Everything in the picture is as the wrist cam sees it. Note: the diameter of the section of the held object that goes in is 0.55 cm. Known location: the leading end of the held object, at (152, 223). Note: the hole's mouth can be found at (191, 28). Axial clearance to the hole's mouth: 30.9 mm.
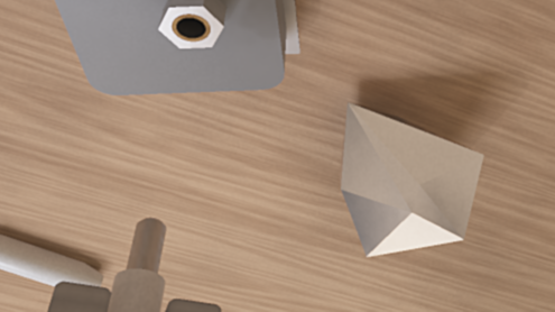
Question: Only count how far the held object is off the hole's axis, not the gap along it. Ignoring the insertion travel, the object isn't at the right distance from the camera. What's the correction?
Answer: Bring it closer to the camera.

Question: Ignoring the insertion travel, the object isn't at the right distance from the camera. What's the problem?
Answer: It's too far from the camera.

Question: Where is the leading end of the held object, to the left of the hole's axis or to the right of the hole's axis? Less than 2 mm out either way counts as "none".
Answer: none
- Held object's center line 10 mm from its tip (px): (141, 275)
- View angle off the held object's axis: 60°
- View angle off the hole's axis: 45°
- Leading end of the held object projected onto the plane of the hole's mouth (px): (177, 92)
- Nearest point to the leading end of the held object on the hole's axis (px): (165, 159)
